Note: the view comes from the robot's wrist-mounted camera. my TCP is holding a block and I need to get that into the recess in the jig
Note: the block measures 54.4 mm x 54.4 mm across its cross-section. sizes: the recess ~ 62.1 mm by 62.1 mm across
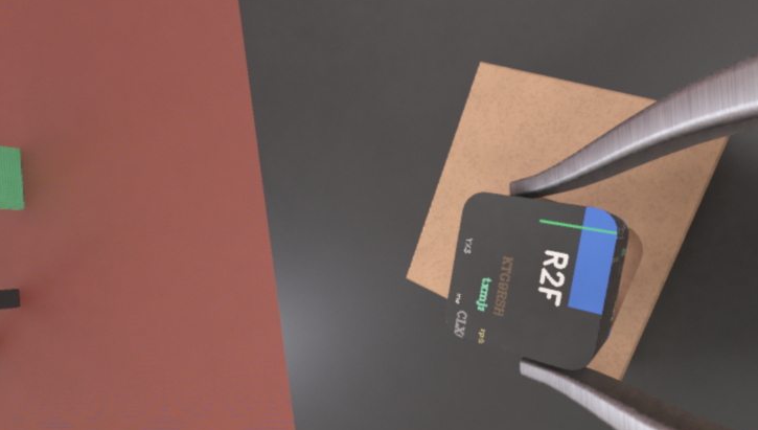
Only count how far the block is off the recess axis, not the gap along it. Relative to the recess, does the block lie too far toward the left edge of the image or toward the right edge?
It lies too far toward the right edge.

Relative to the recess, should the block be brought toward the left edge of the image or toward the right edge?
It should be brought toward the left edge.

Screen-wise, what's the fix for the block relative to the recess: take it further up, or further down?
Take it further down on the screen.

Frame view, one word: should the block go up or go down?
down

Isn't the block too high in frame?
Yes

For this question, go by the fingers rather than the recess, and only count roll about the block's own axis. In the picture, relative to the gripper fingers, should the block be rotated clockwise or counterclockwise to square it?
It should be rotated counterclockwise.

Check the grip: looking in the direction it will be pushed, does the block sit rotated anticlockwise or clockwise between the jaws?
It sits rotated clockwise between the jaws.

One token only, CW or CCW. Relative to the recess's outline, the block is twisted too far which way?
CCW

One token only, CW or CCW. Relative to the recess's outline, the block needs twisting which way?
CW

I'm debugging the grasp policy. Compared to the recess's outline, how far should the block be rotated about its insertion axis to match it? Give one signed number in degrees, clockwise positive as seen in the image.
11°
